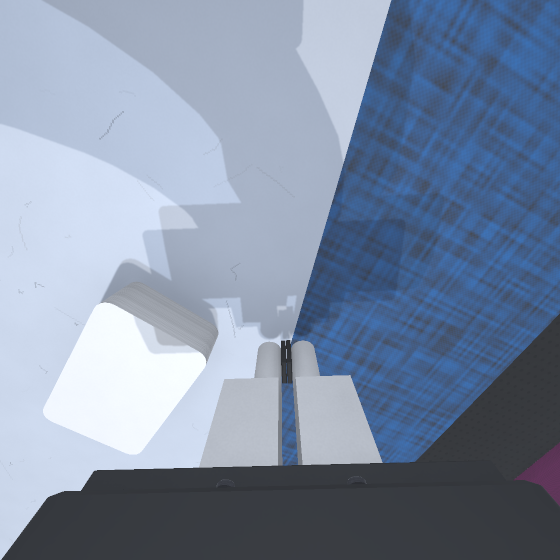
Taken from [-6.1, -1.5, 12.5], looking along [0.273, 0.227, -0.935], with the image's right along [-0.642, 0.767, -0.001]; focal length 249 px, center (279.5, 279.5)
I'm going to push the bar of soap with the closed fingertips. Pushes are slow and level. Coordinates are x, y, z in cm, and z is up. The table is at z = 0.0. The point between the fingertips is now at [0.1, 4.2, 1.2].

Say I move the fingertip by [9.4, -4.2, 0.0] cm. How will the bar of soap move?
It slides, and turns clockwise by about 20° (seen from above).

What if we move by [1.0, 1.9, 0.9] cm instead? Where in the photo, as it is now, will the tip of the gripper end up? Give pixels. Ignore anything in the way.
[300, 390]
